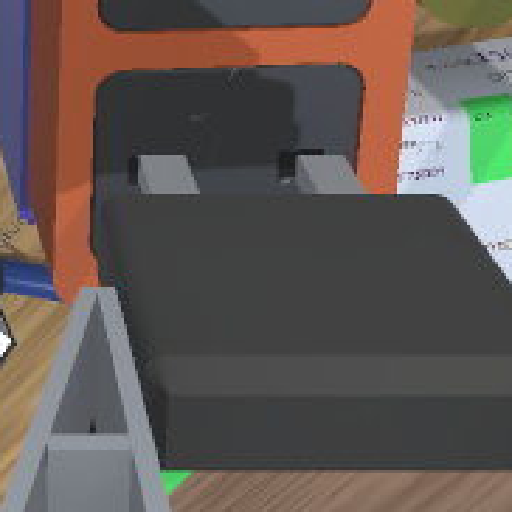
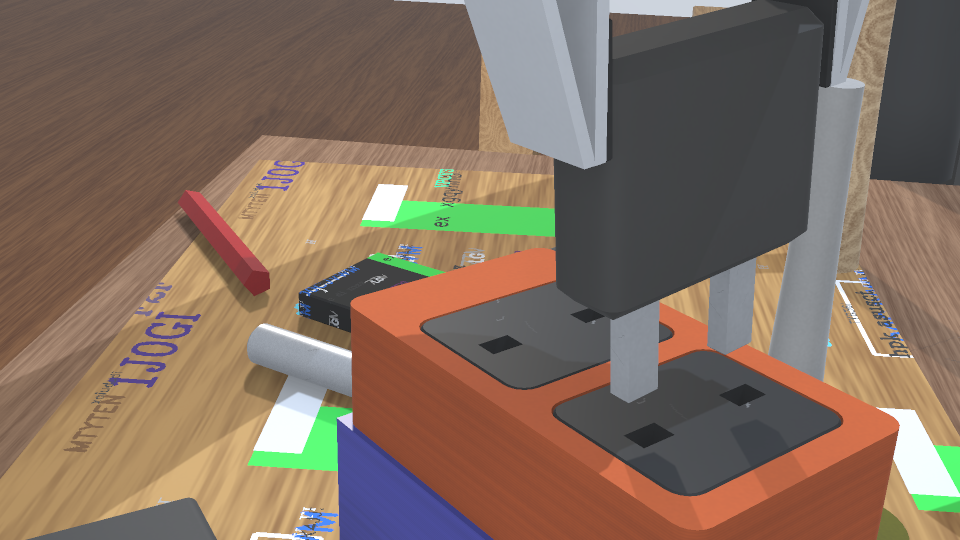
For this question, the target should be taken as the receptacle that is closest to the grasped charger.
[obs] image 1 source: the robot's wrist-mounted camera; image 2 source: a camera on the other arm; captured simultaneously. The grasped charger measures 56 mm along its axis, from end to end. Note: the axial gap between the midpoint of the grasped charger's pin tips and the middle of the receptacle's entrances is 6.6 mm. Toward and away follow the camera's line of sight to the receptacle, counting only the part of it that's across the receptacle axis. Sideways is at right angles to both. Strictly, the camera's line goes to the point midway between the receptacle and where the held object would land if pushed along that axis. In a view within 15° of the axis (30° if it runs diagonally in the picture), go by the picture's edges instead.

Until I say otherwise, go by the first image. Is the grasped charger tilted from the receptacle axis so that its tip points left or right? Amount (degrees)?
3.3 degrees right
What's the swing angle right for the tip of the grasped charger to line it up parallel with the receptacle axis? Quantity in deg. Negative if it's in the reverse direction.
-3.3
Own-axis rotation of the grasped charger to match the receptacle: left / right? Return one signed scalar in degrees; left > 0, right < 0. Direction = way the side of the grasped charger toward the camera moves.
0.0
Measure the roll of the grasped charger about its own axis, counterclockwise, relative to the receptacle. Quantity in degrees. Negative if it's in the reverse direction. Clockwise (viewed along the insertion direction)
0.0
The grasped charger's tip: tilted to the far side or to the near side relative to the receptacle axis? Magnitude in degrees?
3.4 degrees to the far side
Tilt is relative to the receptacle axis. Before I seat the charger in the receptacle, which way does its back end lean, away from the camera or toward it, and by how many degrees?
Toward the camera, by 3.4 degrees.
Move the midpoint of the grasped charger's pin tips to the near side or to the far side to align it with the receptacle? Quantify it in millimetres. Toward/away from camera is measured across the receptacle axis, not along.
3 mm to the far side
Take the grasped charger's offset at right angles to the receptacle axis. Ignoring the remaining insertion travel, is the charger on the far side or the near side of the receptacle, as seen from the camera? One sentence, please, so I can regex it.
It is on the near side.
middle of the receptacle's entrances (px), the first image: (225, 166)
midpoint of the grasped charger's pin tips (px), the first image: (239, 165)
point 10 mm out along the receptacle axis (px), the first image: (246, 202)
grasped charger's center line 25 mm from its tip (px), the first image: (284, 263)
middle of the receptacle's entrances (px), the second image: (697, 414)
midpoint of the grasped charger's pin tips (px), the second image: (683, 369)
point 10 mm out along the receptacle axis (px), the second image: (704, 359)
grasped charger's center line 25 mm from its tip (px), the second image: (687, 226)
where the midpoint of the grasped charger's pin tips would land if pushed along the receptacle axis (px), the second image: (679, 404)
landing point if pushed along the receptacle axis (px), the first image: (225, 143)
